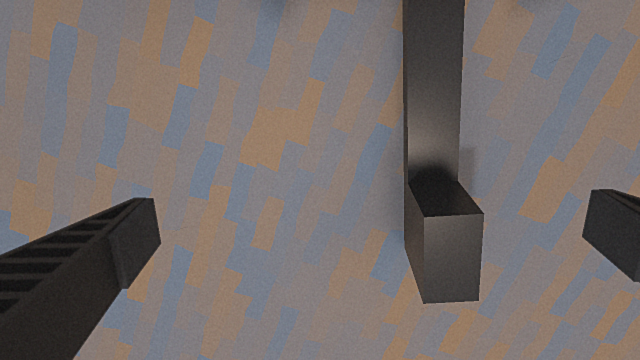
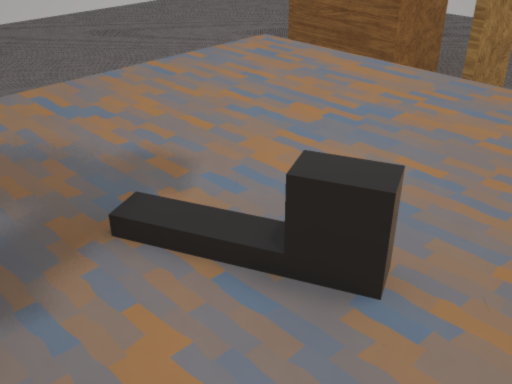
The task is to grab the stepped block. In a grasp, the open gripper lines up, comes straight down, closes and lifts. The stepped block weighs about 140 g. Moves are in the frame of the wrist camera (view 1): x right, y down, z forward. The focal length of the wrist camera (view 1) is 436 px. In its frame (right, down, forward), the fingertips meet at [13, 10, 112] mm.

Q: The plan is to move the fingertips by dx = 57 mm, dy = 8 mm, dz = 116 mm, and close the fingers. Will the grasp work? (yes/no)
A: yes

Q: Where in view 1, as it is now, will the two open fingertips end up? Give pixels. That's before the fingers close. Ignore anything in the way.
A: [347, 216] and [558, 212]

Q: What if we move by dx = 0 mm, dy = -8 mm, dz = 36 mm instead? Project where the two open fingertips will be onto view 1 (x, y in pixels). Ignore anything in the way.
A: [196, 188] and [520, 182]

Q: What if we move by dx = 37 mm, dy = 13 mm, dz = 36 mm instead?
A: [305, 249] and [630, 244]
